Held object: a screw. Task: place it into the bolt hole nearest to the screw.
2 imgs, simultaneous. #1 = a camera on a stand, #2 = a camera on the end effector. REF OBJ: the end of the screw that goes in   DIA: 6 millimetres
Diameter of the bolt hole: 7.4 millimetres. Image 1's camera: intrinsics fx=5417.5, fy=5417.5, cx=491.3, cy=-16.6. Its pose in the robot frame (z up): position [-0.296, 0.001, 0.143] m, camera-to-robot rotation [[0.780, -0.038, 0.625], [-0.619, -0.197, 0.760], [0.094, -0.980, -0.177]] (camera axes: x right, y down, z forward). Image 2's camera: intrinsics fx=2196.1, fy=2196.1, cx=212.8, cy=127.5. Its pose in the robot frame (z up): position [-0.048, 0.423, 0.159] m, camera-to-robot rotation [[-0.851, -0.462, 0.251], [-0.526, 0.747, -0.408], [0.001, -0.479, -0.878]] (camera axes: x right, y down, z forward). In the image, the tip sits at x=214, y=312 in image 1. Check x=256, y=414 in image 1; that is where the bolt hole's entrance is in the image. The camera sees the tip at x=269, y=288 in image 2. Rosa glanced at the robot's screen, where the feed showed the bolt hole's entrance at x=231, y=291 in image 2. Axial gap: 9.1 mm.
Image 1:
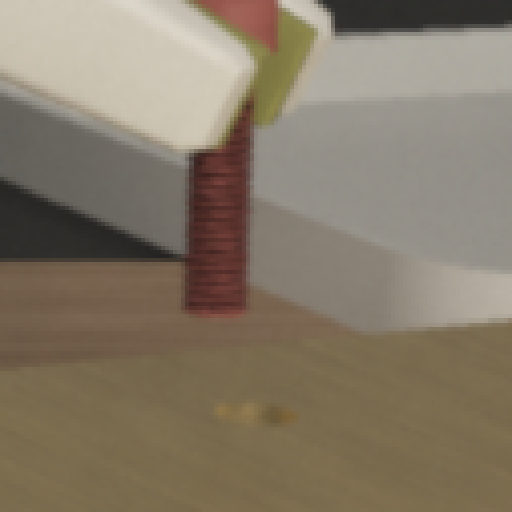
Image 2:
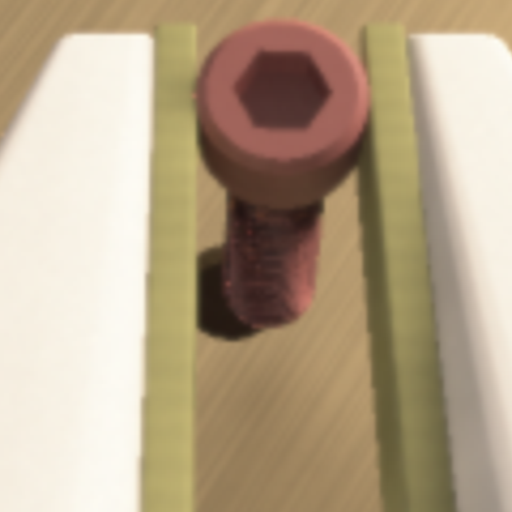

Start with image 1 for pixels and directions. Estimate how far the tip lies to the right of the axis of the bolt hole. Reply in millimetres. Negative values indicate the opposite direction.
-4.5
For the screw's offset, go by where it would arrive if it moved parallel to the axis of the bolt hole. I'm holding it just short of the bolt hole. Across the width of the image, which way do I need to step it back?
To the right.
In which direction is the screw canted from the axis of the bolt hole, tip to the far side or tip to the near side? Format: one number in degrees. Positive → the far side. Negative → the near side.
-1
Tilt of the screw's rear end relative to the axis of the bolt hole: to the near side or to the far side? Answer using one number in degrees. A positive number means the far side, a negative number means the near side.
+1
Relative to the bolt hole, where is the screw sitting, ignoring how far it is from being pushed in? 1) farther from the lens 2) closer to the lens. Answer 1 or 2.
2
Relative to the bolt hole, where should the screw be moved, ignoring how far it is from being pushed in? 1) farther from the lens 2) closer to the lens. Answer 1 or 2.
1
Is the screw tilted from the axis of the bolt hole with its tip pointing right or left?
Right
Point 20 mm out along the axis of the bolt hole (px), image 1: x=276, y=193
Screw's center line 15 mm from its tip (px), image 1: x=221, y=144
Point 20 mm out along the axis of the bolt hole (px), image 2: x=233, y=156
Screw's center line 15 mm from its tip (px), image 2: x=275, y=194
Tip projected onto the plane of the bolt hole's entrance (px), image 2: x=266, y=343
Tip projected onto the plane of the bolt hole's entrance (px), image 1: x=205, y=412
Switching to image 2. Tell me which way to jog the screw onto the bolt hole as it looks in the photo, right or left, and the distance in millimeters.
Left, 2.5 millimeters
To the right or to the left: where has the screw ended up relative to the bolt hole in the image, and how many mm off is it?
To the right, 2.5 mm
